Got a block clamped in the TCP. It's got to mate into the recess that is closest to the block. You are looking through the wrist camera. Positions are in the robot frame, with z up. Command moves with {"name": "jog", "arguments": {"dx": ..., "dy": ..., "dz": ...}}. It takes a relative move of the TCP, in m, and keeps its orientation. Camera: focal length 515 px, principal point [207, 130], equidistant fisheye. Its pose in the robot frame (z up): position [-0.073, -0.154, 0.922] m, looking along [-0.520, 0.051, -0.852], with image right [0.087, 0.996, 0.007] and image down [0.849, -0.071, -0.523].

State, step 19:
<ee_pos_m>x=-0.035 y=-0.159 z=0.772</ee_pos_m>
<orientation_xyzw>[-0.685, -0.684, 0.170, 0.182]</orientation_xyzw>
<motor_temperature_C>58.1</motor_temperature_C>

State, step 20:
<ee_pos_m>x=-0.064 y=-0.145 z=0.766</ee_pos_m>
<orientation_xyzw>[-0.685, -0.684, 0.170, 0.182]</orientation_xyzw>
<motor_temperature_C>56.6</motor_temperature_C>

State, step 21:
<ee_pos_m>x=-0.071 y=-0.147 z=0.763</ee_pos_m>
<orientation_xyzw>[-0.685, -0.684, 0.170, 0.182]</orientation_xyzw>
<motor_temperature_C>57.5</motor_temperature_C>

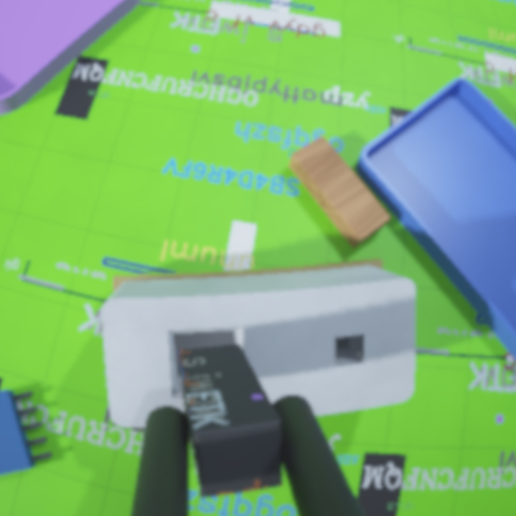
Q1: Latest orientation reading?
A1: [-0.685, -0.684, 0.170, 0.182]

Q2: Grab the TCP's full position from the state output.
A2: x=-0.071 y=-0.147 z=0.763

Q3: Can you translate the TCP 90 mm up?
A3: {"name": "jog", "arguments": {"dx": 0.000, "dy": 0.000, "dz": 0.090}}

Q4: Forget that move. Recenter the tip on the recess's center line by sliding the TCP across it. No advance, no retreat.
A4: {"name": "jog", "arguments": {"dx": 0.001, "dy": -0.001, "dz": 0.000}}
